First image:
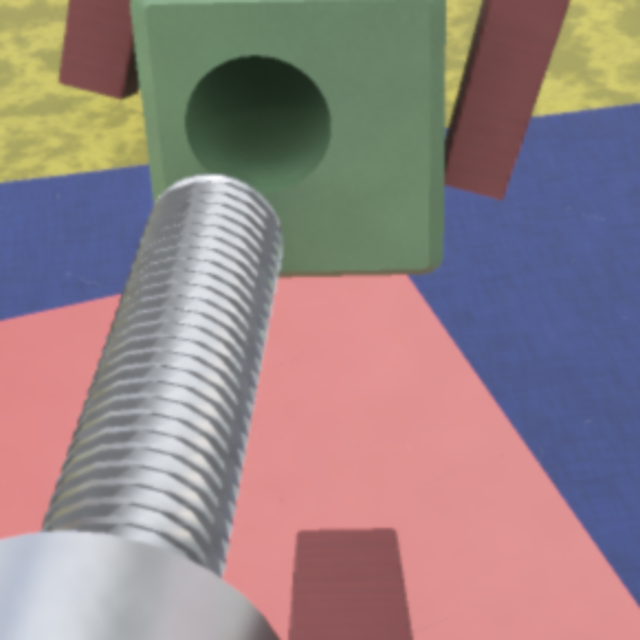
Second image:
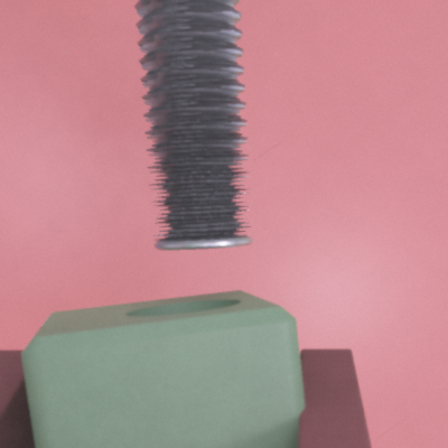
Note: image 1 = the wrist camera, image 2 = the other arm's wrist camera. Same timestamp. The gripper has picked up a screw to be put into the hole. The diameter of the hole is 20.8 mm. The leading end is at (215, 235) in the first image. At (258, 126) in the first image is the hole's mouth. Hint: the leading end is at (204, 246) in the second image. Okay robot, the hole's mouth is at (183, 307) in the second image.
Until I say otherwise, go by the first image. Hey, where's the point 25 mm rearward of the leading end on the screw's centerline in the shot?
(192, 323)
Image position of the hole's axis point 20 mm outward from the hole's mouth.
(250, 190)
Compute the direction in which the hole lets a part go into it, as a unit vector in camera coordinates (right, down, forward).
[-0.01, -0.62, 0.78]
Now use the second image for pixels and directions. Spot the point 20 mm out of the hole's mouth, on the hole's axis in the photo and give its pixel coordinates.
(170, 195)
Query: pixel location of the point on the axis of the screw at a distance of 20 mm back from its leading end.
(197, 141)
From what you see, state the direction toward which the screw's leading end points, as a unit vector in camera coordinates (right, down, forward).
[0.05, 0.99, 0.17]
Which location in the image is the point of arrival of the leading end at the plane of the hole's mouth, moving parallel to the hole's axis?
(210, 298)
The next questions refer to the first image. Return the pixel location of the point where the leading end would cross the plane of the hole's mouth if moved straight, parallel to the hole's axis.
(220, 202)
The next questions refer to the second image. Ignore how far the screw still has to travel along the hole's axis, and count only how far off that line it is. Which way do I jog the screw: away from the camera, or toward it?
toward
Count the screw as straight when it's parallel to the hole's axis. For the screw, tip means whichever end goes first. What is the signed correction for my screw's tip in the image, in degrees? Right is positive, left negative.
3°
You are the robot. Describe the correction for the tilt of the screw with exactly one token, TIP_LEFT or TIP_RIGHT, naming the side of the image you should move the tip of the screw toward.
TIP_RIGHT
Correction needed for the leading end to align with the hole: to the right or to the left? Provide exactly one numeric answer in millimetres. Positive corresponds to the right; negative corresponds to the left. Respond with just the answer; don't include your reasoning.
-5.1
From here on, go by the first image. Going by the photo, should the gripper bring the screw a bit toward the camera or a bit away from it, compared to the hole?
A bit toward the camera, 12.8 mm.
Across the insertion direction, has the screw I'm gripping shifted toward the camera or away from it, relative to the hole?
It has shifted away from the camera.
